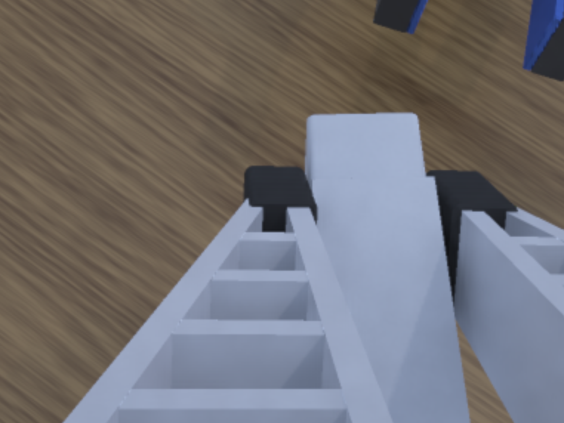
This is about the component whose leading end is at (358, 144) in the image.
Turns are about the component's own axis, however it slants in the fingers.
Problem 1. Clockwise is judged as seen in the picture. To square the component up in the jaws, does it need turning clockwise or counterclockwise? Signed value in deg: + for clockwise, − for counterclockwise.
5

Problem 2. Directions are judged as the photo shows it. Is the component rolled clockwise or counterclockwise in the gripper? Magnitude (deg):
Counterclockwise, 5 deg

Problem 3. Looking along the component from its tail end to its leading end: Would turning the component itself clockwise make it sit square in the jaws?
Yes
